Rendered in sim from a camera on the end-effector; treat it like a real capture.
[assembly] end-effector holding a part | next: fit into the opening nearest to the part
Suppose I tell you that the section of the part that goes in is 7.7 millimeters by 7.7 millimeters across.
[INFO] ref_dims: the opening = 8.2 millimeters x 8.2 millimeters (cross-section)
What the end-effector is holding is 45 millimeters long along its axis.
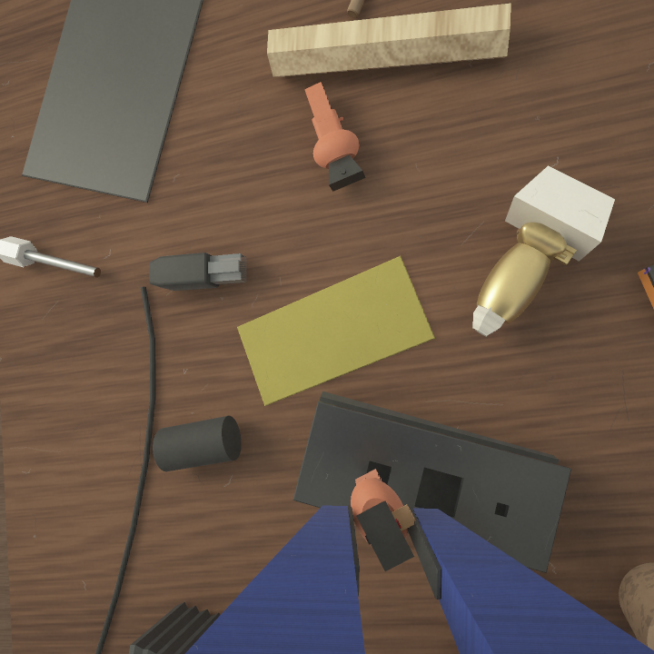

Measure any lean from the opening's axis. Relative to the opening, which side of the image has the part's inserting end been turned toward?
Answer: Left
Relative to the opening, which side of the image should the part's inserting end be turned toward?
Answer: Right
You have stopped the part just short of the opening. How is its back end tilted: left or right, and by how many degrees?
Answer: Right, 4.5°
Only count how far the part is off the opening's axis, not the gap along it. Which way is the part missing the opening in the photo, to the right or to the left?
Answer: It's missing it to the left.
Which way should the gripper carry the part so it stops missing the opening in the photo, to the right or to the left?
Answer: It should carry it to the right.
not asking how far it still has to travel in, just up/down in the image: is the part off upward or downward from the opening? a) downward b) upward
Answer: a
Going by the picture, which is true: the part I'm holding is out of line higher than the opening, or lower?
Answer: lower
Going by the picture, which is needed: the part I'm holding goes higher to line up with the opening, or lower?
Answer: higher
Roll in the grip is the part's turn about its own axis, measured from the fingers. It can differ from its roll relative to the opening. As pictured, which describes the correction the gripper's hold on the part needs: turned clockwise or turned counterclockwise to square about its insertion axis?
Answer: It needs to be turned clockwise.
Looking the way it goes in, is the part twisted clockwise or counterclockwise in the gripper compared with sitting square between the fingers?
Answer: It's twisted counterclockwise in the gripper.
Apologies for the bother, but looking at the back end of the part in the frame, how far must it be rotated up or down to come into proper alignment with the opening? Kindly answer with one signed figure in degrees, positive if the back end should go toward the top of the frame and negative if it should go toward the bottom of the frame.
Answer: +1.7°
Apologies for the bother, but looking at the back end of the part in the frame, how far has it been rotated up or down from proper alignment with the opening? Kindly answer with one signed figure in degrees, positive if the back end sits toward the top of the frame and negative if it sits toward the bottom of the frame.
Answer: -1.7°
